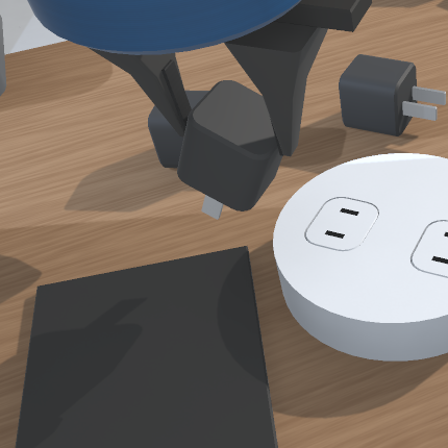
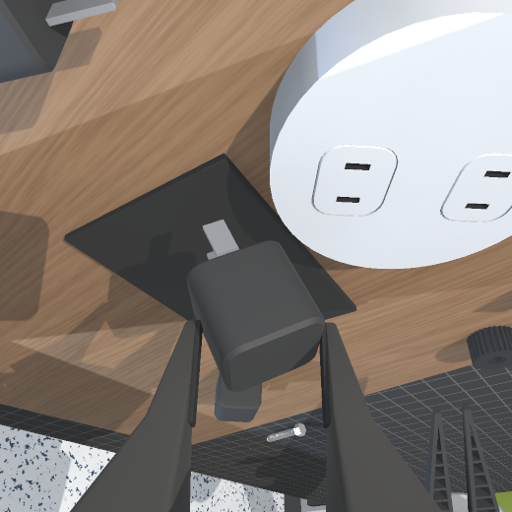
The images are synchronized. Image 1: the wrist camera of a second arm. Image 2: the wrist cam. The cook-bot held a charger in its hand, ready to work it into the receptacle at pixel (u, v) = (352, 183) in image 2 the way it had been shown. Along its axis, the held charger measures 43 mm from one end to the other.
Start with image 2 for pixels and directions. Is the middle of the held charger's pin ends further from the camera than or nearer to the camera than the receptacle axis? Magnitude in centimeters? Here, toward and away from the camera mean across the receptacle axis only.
1.03 cm further
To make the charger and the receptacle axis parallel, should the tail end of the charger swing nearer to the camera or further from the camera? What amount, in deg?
2 degrees nearer
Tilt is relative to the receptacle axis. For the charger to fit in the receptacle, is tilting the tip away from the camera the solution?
Yes
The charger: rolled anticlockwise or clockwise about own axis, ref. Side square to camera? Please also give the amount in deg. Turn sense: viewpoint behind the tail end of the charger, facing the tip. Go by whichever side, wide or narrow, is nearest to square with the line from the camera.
13 degrees clockwise
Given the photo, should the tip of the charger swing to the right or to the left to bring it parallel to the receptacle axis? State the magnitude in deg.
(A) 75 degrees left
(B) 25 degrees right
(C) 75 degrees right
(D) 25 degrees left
B
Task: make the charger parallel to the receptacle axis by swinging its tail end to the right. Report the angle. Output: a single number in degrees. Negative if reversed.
-25
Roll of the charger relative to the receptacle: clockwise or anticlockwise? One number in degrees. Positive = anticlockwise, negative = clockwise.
+2
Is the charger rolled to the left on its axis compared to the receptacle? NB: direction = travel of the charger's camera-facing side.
yes
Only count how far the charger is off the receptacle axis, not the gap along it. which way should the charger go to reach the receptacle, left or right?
right
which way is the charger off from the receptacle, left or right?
left
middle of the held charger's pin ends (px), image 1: (219, 203)
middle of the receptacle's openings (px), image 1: (342, 222)
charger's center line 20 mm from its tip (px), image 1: (230, 165)
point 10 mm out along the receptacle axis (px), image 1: (339, 201)
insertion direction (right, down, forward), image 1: [0.02, 0.71, 0.70]
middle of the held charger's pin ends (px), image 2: (214, 237)
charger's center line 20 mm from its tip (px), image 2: (240, 289)
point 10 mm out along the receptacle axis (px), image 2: (356, 209)
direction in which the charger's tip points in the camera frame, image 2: [-0.42, -0.78, 0.46]
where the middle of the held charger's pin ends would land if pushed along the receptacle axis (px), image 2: (216, 212)
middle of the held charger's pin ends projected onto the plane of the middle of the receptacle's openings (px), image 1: (225, 224)
